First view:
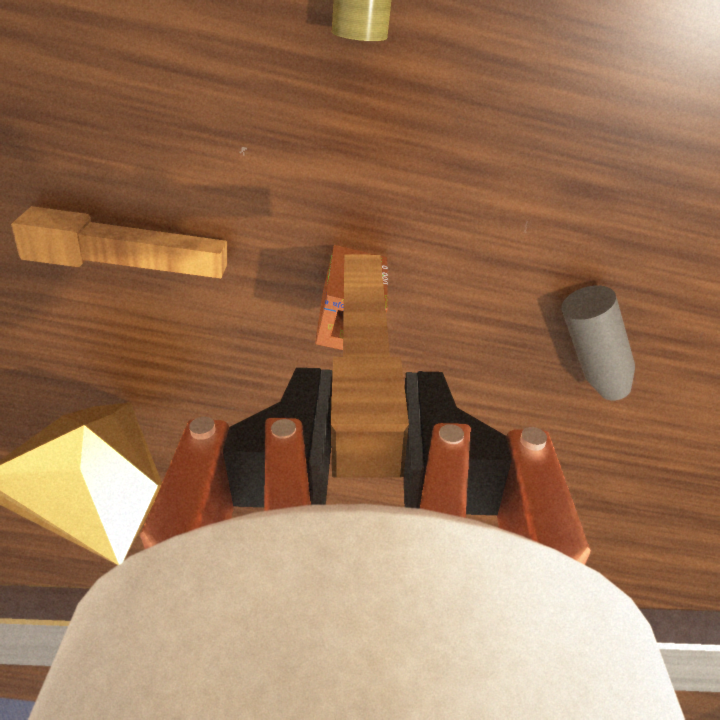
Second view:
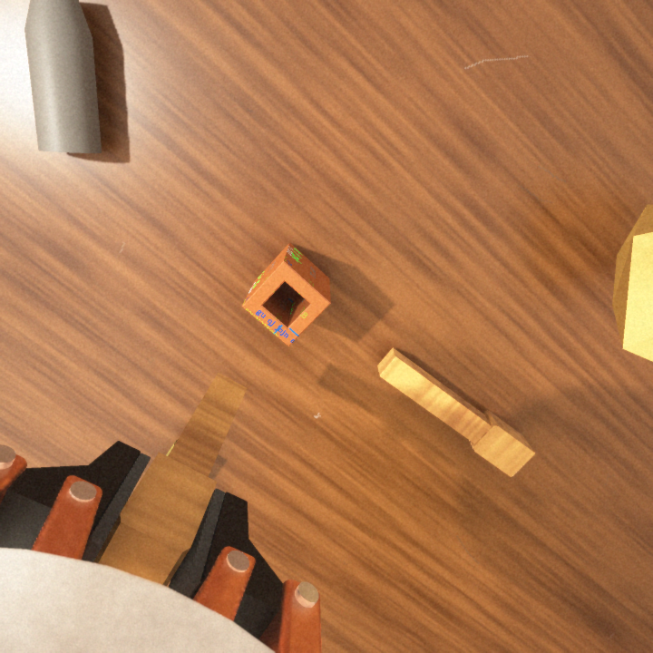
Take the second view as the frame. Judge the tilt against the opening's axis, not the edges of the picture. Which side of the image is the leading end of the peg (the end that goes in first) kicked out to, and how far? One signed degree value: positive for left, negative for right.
-2.8°

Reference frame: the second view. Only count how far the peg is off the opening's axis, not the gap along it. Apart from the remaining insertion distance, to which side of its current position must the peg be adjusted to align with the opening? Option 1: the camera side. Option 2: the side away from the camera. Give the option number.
1

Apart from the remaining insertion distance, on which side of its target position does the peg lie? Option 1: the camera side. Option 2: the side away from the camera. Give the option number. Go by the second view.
2

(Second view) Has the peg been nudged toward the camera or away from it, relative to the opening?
Away from it

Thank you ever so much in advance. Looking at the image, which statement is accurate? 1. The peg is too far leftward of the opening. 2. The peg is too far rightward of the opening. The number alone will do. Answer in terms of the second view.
1

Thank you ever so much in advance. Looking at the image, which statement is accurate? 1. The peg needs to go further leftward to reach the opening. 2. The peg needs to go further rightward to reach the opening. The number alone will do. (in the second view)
2

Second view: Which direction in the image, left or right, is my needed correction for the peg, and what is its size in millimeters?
Right, 10 mm

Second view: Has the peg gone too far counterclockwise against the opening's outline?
Yes

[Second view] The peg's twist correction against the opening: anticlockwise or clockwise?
The twist correction is clockwise.
